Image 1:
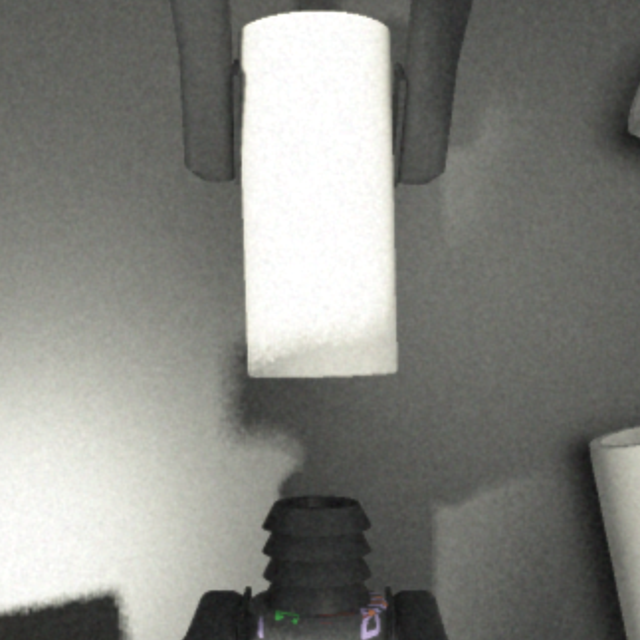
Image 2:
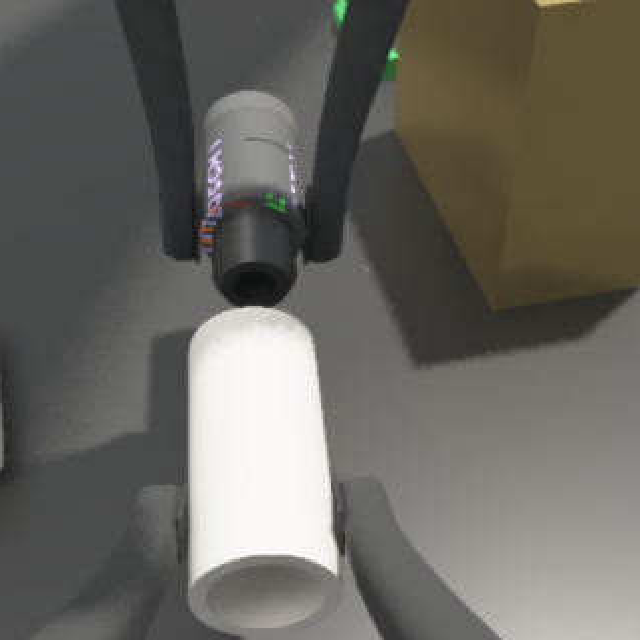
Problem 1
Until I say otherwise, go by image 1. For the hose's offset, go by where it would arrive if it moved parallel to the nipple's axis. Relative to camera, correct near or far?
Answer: Far

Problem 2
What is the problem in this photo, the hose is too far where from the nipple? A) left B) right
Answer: B
